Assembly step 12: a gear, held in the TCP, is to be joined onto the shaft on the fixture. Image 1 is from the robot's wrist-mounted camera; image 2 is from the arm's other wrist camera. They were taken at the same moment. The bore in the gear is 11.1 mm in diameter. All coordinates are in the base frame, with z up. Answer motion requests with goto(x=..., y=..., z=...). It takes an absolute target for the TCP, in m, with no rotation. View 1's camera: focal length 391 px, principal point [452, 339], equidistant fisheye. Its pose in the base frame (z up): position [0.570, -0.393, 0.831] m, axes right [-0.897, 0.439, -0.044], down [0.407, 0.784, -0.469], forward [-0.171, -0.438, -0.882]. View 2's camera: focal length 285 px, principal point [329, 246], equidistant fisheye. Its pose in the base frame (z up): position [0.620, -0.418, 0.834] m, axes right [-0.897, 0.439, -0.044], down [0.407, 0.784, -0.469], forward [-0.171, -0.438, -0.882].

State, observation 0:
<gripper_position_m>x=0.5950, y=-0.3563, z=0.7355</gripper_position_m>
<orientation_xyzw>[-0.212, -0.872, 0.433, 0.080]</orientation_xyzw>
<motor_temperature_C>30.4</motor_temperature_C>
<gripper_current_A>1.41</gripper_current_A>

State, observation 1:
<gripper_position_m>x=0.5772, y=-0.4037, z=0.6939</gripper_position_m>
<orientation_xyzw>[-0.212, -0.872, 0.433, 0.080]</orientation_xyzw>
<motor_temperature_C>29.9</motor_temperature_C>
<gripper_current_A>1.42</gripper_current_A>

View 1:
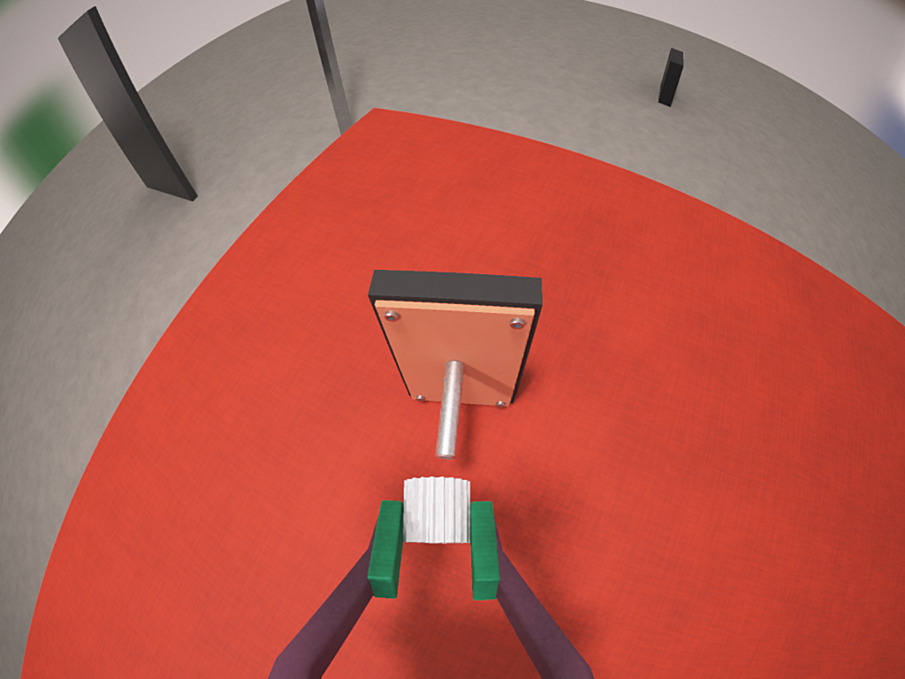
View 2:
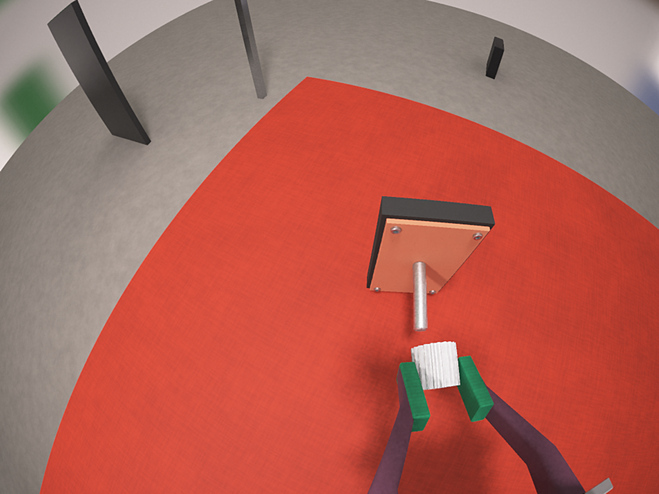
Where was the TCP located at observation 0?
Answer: x=0.5950, y=-0.3563, z=0.7355
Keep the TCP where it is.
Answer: goto(x=0.5772, y=-0.4037, z=0.6939)
